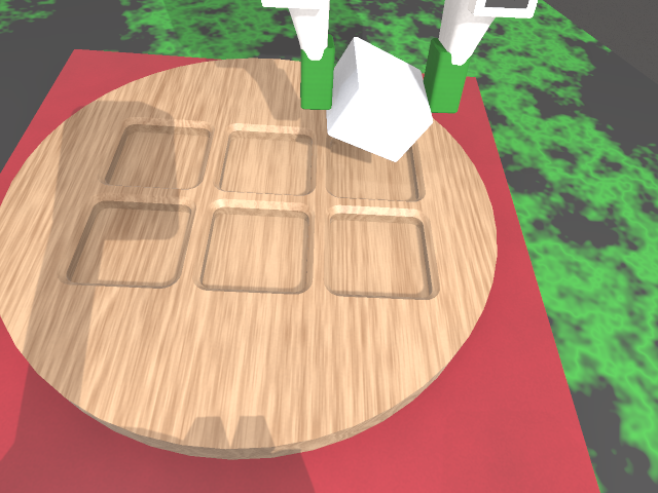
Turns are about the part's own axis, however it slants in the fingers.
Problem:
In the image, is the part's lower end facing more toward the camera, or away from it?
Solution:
Away
